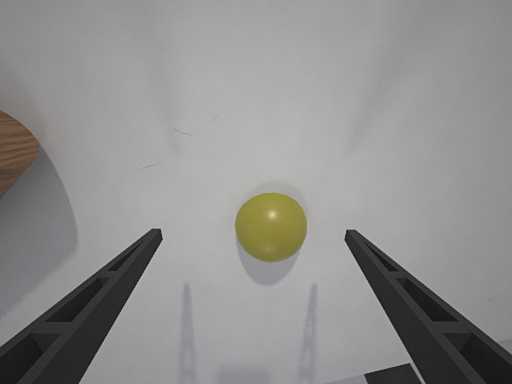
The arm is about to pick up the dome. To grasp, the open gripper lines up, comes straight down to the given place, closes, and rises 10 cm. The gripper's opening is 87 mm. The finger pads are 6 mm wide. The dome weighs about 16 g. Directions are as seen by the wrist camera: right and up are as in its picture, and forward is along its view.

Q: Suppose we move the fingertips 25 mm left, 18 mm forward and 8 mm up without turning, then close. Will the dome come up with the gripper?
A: No

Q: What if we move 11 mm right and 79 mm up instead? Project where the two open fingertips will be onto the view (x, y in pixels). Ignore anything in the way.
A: (185, 67) and (368, 68)

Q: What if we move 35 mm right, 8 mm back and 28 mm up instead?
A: (233, 172) and (433, 173)

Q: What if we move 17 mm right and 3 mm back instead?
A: (195, 235) and (384, 235)

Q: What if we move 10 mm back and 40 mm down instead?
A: (151, 332) and (355, 332)
